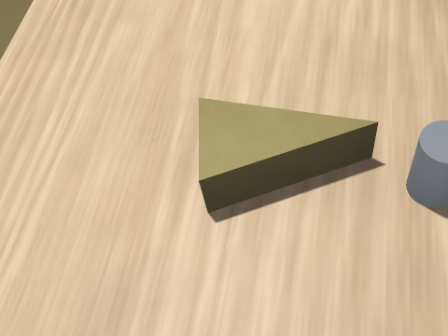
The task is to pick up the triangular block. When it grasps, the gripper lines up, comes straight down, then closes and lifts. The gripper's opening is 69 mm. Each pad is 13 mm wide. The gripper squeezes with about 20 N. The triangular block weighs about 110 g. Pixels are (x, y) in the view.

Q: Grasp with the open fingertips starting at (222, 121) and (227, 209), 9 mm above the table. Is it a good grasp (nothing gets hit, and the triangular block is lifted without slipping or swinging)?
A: Yes.
